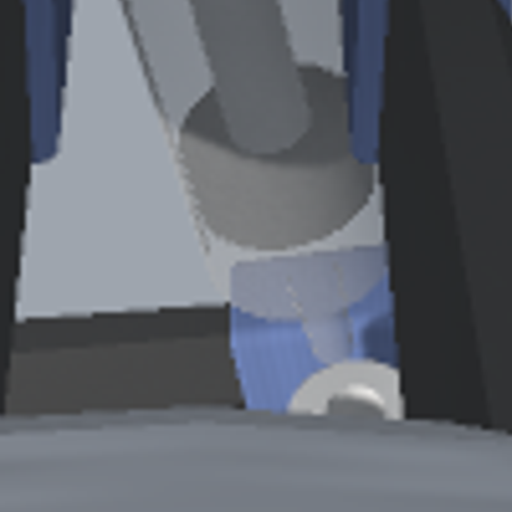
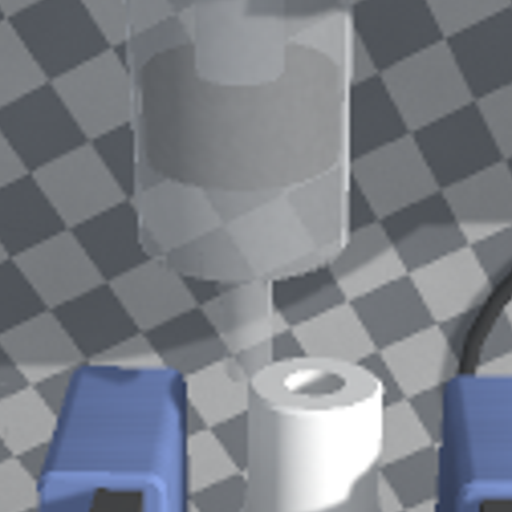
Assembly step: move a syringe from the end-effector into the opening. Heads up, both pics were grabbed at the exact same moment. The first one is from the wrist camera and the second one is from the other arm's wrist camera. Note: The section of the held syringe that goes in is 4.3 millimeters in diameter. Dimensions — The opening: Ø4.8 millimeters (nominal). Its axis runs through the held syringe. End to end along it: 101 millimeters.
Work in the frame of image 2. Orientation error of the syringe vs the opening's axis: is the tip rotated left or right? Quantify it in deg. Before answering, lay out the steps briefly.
Tip at (247, 372)
20 mm back along its center line: (241, 131)
If it were straight, that would be at (247, 121)
The difference has a component of 5.0 px left
At about 13.85 px/mm, that's 5.0 / 13.85 = 0.4 mm
Its rear end leans asin(0.4 / 20) = 1° that way, so its tip points right
=> right, 1°

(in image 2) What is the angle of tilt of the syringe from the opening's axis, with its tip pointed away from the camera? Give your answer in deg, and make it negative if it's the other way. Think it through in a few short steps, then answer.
If it were straight, the syringe would be seen about 66° from end-on
It's seen about 60° from end-on
Its rear end leans 66 - 60 = 6° toward the camera, so its tip points away from the camera
=> 6

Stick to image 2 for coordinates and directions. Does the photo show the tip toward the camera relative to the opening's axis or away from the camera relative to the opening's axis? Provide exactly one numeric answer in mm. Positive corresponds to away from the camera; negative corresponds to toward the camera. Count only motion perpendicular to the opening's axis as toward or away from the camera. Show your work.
Image 2: tip at (247, 372), opening at (315, 382)
Image 1: tip at (333, 347), opening at (355, 410)
Let g be the gap along the axis, d the offset away from image 2's camera, and s the offset to the right in image 2
s ≈ -5.4 mm
In image 2 it looks 0.7 mm out along the axis: 0.91 g + 0.42 d + 0.01 s = 0.7
In image 1 it looks -1.1 mm across the axis (right is positive): 1.0 d - 0.02 s = -1.1
Solving: g = 1.4 mm, d = -1.2 mm
=> -1.2
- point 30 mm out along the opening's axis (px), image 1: (321, 131)
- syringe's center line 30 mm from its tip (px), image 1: (253, 69)
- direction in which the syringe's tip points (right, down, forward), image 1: [0.22, 0.81, 0.54]
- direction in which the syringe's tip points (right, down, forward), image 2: [-0.01, 0.83, 0.56]
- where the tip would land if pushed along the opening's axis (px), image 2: (247, 388)
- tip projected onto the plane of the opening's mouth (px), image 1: (335, 358)

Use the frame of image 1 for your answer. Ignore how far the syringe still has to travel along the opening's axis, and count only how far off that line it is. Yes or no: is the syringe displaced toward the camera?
No

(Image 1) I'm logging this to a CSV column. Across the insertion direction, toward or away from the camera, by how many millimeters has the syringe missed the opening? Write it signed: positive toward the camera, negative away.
-5.5
